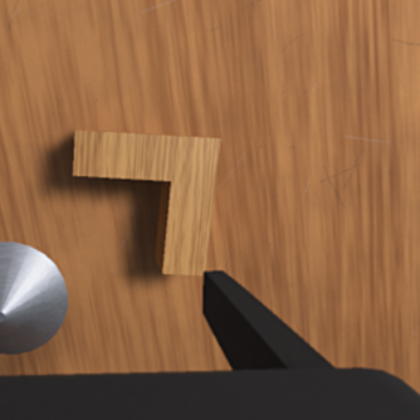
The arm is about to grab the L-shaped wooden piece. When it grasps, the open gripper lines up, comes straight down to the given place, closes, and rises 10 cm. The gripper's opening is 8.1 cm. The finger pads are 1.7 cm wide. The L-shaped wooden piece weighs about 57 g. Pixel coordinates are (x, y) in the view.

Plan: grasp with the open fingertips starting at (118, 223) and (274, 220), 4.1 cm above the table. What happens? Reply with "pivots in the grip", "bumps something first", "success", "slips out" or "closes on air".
closes on air
